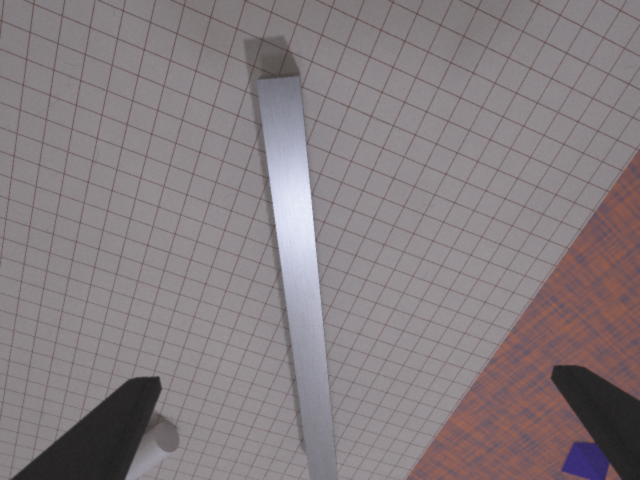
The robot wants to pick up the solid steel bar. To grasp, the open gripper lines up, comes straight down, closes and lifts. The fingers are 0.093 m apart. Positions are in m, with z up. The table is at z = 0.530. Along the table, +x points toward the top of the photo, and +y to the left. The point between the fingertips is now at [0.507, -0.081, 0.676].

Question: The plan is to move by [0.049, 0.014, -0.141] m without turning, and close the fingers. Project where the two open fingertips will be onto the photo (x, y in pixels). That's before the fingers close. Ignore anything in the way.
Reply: [205, 92] and [400, 89]

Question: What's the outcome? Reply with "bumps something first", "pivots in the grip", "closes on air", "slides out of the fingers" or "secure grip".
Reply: pivots in the grip

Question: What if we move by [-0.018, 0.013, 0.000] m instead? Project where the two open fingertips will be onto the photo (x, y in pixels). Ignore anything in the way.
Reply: [122, 436] and [487, 425]

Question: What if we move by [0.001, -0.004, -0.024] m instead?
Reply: [201, 319] and [524, 311]

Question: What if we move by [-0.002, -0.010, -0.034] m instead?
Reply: [226, 308] and [526, 300]

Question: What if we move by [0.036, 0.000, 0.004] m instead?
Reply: [128, 251] and [599, 240]

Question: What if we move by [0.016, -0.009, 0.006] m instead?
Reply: [183, 342] and [619, 331]

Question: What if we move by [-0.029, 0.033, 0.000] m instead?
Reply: [51, 470] and [404, 459]

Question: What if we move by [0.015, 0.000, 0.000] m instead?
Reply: [151, 331] and [565, 321]
